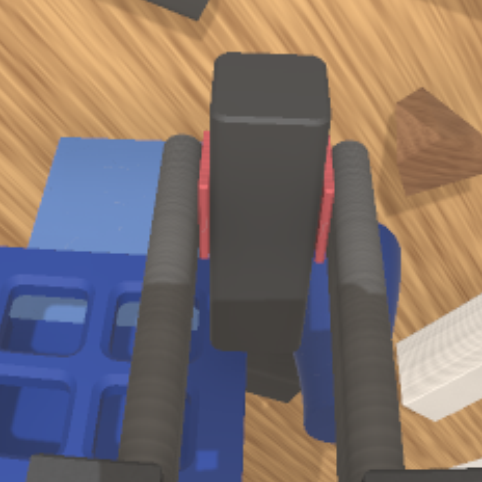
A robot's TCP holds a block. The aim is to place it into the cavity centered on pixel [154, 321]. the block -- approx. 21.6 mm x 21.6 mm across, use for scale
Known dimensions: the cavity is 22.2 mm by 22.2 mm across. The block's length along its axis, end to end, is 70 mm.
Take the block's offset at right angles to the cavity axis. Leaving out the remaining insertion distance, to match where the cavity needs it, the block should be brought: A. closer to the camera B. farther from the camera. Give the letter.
B
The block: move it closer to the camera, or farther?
Farther
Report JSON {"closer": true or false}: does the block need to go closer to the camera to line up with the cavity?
{"closer": false}
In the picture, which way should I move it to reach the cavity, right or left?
left
